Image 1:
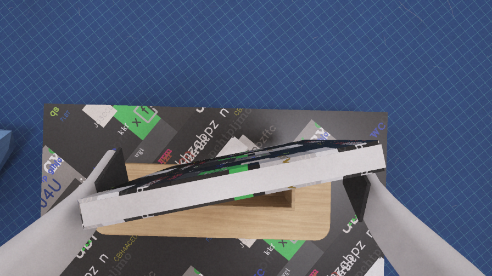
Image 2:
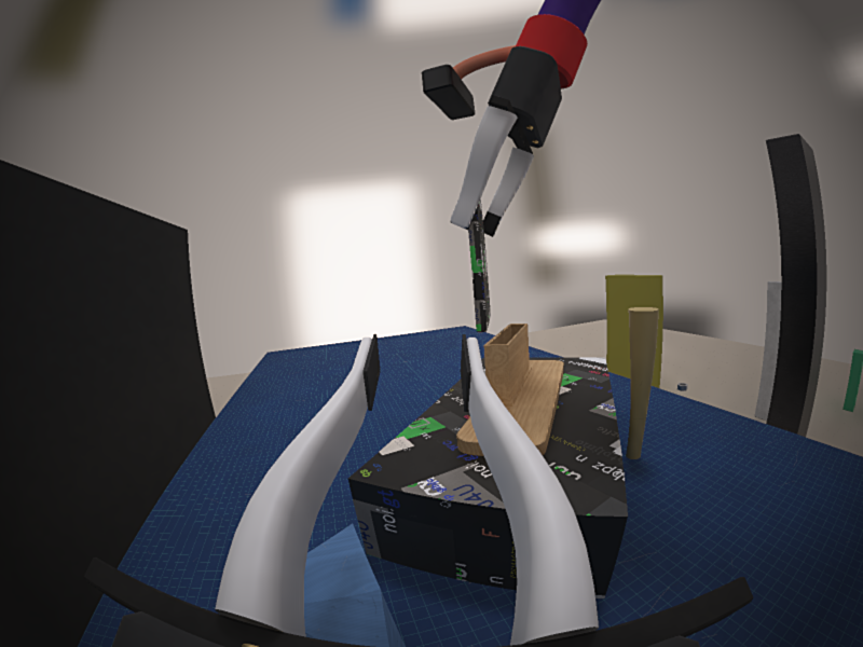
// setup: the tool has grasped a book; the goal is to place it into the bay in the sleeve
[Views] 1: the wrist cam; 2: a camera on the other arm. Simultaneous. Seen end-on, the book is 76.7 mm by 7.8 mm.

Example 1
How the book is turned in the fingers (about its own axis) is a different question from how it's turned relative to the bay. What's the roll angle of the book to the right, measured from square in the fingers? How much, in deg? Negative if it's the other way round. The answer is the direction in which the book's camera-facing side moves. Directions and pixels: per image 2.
11
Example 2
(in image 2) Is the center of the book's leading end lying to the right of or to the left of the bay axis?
left
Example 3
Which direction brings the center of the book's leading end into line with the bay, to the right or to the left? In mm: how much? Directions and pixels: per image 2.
right, 19.1 mm
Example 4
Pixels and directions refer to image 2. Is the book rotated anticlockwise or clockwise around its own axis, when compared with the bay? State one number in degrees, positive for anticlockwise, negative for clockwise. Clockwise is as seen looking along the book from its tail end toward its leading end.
13
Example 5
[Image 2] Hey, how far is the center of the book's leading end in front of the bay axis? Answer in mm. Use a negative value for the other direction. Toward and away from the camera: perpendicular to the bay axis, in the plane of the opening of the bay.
-15.0
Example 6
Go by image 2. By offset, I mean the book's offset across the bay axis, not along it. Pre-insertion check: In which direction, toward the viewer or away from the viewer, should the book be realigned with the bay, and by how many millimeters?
Toward the viewer, 15.0 mm
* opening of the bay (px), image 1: (223, 195)
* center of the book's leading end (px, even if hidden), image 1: (240, 159)
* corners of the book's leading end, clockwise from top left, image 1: (175, 166), (303, 141), (305, 151), (177, 176)
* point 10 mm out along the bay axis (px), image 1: (222, 198)
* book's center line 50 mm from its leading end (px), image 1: (237, 166)
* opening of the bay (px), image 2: (508, 332)
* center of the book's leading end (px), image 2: (484, 323)
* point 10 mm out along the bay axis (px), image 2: (508, 320)
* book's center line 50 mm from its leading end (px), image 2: (479, 262)
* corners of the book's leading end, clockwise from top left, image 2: (483, 317), (489, 317), (485, 332), (477, 332)
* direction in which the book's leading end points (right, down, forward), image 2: [0.09, 0.99, 0.14]
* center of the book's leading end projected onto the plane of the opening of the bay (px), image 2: (484, 330)
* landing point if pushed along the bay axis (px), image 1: (240, 158)
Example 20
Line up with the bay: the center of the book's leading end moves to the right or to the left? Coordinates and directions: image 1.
left
